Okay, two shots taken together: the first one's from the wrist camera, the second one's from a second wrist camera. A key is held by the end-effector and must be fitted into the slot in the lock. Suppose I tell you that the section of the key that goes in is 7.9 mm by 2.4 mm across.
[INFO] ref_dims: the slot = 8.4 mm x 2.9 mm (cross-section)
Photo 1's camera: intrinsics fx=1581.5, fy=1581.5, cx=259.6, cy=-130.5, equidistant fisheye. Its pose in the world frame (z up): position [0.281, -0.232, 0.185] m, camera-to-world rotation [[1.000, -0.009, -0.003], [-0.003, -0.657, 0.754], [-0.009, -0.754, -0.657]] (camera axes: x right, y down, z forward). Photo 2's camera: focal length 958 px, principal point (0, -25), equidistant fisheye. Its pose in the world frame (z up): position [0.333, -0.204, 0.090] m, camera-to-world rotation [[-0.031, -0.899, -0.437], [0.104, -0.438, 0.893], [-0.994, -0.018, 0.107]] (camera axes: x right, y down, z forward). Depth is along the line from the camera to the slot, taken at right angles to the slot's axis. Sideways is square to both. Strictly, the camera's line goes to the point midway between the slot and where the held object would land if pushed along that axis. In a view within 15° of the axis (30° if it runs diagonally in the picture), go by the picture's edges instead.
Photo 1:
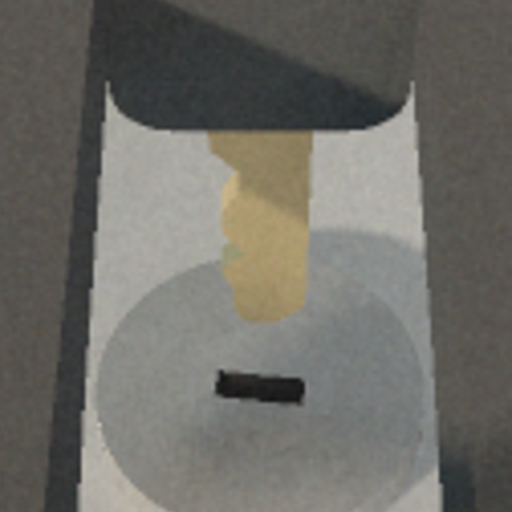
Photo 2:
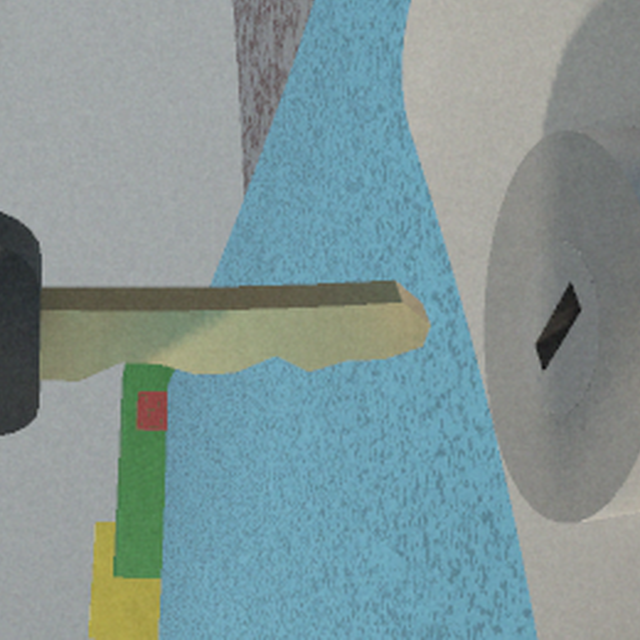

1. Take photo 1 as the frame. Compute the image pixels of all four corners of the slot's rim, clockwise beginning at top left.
(218, 370), (305, 379), (302, 406), (213, 396)
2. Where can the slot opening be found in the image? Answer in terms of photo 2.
(557, 328)
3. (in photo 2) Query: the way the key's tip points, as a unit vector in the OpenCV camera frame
[1.00, 0.01, -0.07]
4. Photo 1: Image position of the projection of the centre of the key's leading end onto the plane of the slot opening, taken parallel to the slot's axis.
(261, 376)
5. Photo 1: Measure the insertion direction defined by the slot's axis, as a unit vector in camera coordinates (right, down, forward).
[0.01, 0.75, 0.66]
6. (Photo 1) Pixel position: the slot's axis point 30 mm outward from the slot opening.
(256, 201)
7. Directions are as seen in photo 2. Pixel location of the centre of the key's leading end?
(422, 324)
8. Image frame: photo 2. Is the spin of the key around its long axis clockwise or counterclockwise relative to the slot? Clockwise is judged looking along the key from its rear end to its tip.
Counterclockwise
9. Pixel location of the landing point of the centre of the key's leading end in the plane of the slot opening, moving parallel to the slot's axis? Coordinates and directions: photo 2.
(553, 315)
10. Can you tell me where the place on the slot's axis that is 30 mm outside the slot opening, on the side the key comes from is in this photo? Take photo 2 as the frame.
(187, 343)
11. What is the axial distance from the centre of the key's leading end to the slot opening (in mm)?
11.5 mm
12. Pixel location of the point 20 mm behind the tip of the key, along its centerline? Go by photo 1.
(260, 185)
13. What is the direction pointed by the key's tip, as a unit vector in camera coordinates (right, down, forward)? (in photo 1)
[0.00, 0.73, 0.69]
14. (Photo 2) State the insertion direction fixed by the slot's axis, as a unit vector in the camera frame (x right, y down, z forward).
[0.99, 0.02, -0.11]
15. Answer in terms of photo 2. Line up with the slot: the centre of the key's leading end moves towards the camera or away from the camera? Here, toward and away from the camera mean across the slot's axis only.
Towards
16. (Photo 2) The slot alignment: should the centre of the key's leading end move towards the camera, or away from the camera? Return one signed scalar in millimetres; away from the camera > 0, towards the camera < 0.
-0.8
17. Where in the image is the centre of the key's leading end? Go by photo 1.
(260, 312)
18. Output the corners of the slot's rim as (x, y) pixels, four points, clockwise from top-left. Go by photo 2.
(571, 280), (582, 310), (543, 373), (535, 344)
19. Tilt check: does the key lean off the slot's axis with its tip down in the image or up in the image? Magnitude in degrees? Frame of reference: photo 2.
Up, 1 deg
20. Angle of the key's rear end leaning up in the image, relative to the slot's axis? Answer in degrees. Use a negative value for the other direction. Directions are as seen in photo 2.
-1
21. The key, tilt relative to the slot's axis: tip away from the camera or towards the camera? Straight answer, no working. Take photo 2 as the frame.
Away
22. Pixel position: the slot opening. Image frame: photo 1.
(259, 388)
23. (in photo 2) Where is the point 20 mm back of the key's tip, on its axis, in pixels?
(167, 335)
